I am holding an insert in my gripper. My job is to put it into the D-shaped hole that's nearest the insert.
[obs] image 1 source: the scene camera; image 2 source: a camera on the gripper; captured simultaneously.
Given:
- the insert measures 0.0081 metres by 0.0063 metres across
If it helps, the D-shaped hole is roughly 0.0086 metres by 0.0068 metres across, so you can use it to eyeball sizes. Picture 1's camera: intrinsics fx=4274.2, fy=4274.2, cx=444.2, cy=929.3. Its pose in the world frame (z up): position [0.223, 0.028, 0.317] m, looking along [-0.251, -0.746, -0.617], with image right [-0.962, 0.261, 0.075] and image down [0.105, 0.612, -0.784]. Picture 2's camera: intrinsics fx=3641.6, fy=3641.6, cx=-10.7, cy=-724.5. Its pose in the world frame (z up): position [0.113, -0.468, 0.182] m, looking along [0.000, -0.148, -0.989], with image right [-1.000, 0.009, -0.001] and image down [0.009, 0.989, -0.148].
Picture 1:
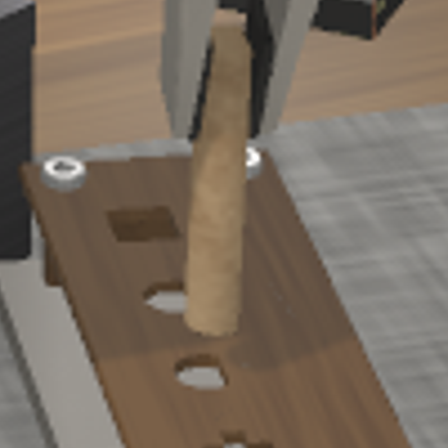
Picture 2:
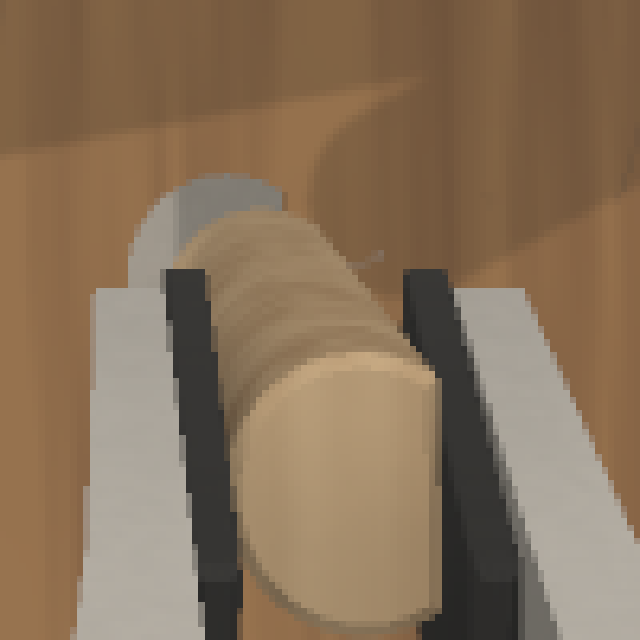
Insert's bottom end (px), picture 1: x=215, y=322
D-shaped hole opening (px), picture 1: x=205, y=371
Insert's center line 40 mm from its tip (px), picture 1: x=228, y=45
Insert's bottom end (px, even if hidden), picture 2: x=261, y=309
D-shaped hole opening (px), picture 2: x=227, y=277
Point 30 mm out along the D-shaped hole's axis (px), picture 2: x=283, y=385
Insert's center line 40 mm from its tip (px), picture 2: x=359, y=489
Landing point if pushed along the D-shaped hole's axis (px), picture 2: x=248, y=285
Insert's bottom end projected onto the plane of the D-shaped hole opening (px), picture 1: x=212, y=372
